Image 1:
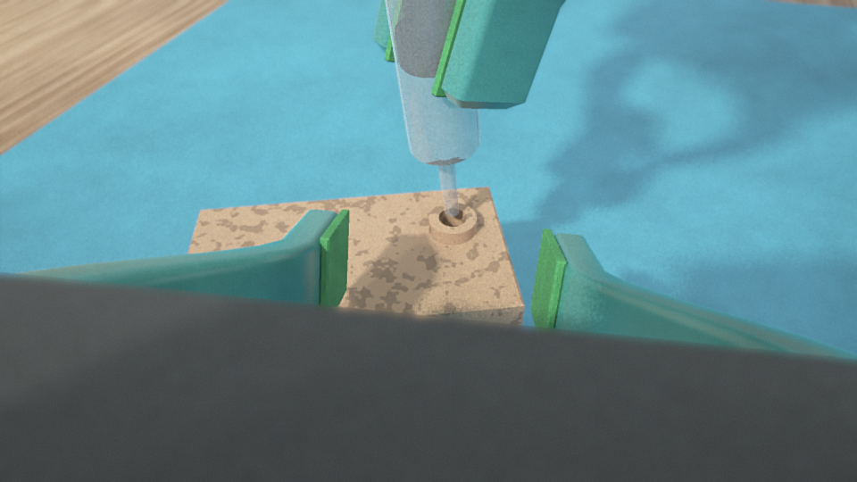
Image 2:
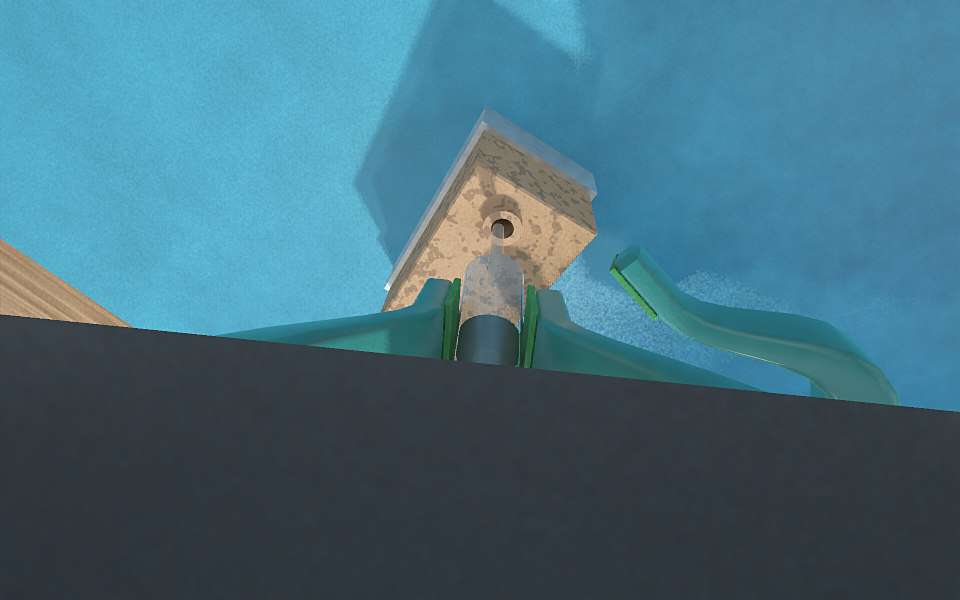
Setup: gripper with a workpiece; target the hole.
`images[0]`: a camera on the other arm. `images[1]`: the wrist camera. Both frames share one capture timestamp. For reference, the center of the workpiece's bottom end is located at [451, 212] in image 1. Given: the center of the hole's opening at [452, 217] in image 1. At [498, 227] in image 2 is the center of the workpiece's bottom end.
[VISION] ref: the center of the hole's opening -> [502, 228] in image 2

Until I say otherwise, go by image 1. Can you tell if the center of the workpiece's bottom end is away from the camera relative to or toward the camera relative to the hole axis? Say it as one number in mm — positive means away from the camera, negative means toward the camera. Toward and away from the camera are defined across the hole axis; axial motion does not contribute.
1.2
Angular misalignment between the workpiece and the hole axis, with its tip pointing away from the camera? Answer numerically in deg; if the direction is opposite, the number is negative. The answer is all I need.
4
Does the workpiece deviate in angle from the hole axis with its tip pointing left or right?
Right
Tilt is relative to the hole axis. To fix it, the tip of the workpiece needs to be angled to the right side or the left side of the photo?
It needs to be angled to the left side.
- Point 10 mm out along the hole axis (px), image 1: [453, 182]
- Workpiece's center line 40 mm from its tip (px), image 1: [434, 48]
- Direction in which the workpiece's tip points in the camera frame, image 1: [0.11, 0.67, 0.73]
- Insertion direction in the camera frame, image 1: [0.02, 0.73, 0.69]
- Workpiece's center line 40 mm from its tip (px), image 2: [488, 341]
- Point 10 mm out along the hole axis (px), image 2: [500, 248]
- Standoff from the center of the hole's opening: 0.6 mm
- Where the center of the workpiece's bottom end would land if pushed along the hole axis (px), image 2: [498, 226]
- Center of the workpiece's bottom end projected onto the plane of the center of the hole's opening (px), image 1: [451, 214]
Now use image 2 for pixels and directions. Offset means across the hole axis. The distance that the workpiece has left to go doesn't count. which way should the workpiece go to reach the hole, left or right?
right
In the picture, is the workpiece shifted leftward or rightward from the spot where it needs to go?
It's shifted leftward.
